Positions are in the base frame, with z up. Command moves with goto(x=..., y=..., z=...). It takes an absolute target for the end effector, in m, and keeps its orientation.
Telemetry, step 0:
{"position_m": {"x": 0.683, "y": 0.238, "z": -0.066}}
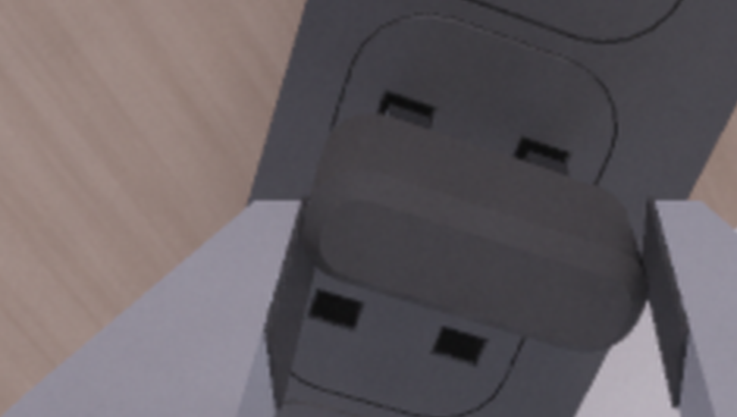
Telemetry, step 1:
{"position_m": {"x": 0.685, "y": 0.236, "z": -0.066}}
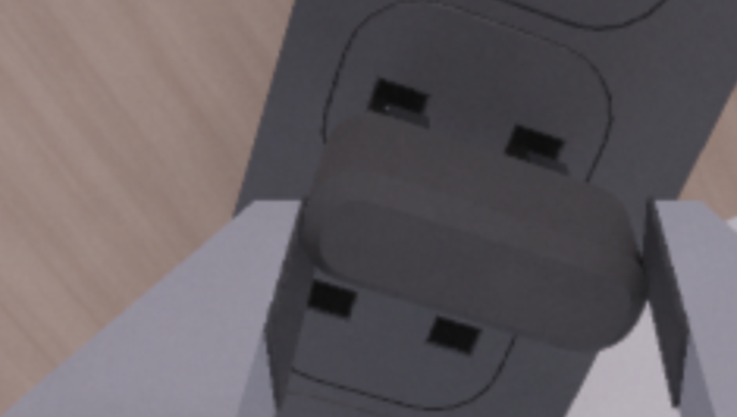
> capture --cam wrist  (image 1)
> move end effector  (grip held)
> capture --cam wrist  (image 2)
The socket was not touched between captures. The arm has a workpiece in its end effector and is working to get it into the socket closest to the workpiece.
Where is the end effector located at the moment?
{"x": 0.685, "y": 0.236, "z": -0.066}
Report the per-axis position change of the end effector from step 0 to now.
{"x": 0.002, "y": -0.002, "z": 0.000}
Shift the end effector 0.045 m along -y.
goto(x=0.685, y=0.191, z=-0.066)
